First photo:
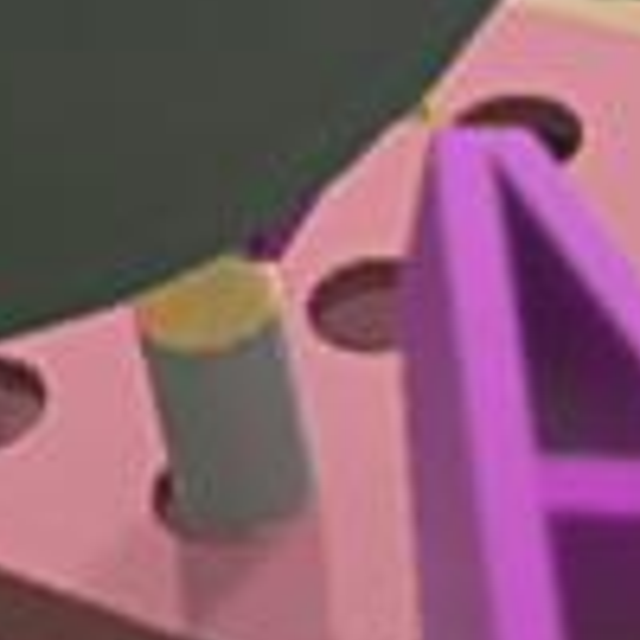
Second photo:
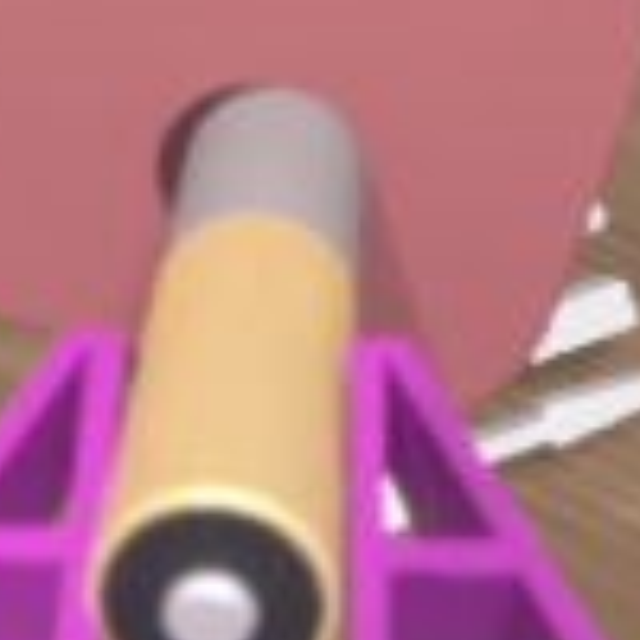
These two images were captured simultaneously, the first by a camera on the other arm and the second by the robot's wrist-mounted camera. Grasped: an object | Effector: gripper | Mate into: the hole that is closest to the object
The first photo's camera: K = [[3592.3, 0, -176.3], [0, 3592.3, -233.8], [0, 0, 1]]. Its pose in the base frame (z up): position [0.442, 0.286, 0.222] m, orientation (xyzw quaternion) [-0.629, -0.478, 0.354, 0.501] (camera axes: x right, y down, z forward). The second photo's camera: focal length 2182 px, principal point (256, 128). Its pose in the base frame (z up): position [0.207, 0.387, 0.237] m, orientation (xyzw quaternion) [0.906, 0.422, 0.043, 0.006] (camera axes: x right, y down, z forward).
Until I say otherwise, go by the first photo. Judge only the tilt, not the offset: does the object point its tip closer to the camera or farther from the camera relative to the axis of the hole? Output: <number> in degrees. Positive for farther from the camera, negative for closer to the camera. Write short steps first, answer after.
If it were straight, the object would be seen about 47° from end-on
It's seen about 48° from end-on
Its back end leans 48 - 47 = 1° farther from the camera, so its tip points closer to the camera
Answer: -1
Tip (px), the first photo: (246, 484)
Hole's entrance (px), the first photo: (225, 490)
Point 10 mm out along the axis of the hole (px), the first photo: (207, 388)
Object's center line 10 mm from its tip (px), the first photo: (222, 380)
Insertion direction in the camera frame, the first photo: [0.19, 0.84, 0.51]
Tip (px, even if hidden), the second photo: (274, 168)
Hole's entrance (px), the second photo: (250, 175)
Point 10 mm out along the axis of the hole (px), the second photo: (245, 249)
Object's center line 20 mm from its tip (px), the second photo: (251, 328)
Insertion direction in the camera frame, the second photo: [0.02, -0.39, 0.92]
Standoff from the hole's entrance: 0.3 mm
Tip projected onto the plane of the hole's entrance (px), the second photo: (274, 166)
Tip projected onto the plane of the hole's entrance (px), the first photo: (247, 487)
